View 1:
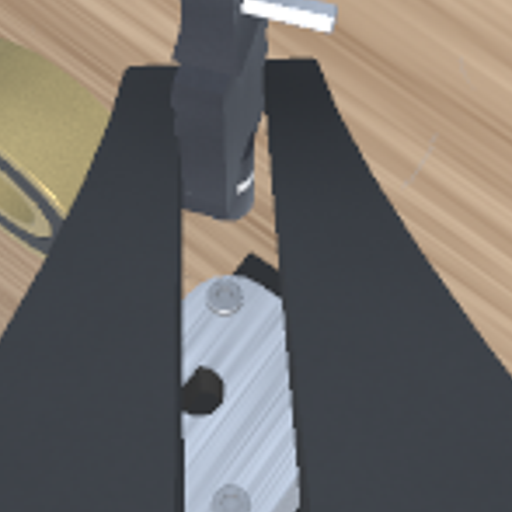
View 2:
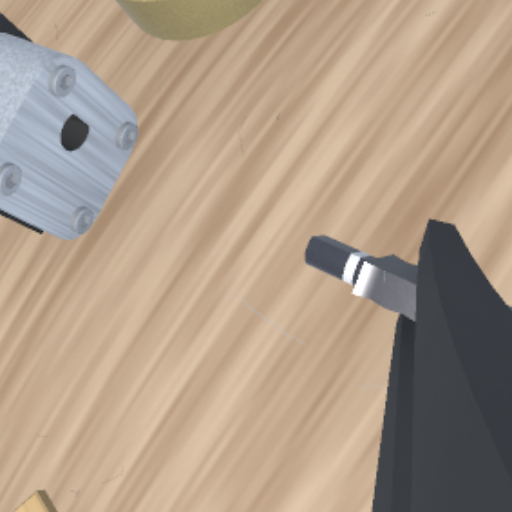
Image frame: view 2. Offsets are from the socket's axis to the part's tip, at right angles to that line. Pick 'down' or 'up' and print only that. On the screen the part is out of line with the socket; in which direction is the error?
down

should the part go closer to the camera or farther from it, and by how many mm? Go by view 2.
closer to the camera, 8.9 mm

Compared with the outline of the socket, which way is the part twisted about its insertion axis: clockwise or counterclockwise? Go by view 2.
It's twisted counterclockwise.
